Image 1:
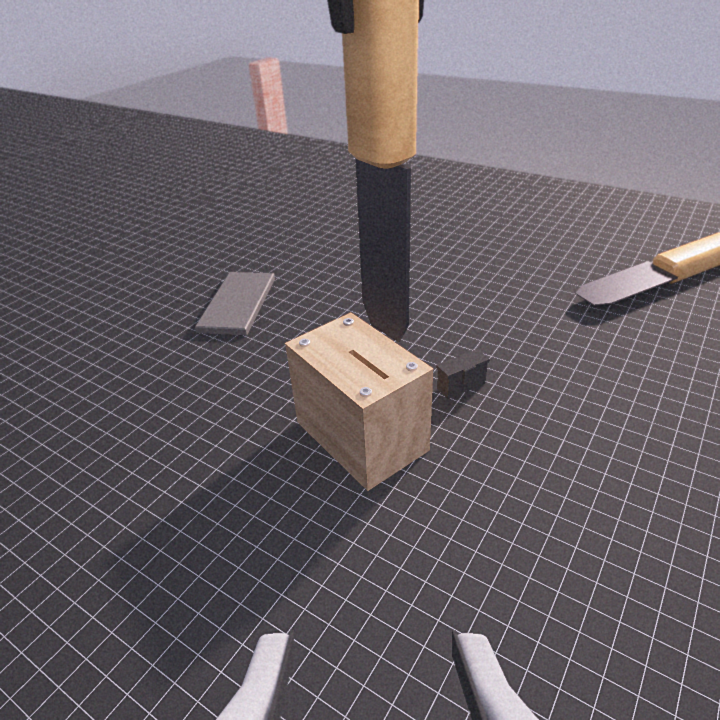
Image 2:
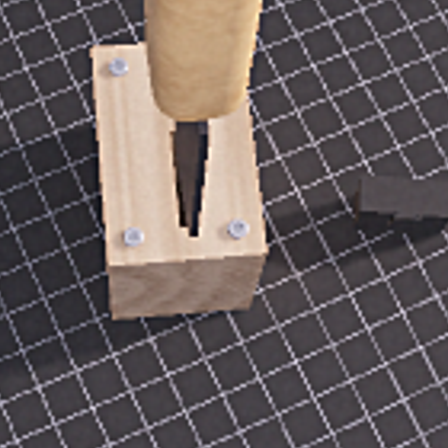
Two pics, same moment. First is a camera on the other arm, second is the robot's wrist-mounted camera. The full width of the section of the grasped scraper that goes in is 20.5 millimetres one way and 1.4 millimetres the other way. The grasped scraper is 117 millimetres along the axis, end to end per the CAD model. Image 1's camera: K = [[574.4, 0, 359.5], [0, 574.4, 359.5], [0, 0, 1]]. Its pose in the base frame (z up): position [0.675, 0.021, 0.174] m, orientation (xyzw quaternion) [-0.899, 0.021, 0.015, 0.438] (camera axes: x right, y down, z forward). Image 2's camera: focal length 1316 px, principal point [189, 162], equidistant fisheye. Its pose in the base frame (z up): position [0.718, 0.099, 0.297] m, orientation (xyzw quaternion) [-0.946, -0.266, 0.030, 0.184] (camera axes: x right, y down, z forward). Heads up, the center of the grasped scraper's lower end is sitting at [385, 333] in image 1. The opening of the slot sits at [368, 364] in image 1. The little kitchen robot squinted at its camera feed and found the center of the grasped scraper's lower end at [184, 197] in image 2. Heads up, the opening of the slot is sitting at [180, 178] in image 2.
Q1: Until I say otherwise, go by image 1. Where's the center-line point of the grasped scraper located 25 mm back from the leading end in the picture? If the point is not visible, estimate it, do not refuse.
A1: [384, 267]

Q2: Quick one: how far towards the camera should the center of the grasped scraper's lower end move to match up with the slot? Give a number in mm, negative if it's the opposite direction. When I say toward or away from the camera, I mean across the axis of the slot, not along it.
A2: -9.8

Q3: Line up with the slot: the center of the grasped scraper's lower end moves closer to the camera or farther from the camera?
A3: farther

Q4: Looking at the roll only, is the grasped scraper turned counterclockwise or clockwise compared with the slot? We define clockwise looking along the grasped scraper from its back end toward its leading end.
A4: counterclockwise

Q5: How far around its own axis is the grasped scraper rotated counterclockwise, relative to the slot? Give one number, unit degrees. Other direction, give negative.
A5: 3

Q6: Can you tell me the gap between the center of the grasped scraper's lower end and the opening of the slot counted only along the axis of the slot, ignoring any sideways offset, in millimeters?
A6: 20.6

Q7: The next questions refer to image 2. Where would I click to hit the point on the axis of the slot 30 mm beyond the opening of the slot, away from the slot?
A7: [186, 121]

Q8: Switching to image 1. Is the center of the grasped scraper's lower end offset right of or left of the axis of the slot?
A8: right

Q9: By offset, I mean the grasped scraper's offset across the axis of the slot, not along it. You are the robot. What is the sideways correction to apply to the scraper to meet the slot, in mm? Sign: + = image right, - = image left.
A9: -6.3 mm

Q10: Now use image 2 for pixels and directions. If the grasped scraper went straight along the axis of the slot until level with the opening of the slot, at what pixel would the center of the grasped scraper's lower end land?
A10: [180, 232]

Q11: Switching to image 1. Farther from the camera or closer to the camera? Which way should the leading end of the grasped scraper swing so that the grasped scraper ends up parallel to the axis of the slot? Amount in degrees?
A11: 1° closer

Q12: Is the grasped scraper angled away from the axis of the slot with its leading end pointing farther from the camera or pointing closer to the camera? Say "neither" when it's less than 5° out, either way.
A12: neither

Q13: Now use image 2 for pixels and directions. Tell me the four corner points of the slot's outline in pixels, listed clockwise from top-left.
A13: [169, 130], [181, 130], [191, 227], [179, 228]

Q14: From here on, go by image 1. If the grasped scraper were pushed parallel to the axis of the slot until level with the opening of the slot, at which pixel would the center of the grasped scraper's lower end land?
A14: [386, 380]

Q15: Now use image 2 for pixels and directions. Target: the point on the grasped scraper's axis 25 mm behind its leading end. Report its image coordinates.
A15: [188, 150]

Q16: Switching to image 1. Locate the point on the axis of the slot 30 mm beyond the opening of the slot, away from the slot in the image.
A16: [365, 294]

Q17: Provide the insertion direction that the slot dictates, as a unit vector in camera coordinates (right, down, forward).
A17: [0.04, 0.79, 0.62]

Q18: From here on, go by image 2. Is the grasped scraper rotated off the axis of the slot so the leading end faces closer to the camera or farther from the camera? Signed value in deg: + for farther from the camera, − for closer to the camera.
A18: 1

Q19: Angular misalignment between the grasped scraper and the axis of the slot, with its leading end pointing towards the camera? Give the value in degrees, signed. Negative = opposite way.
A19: -1
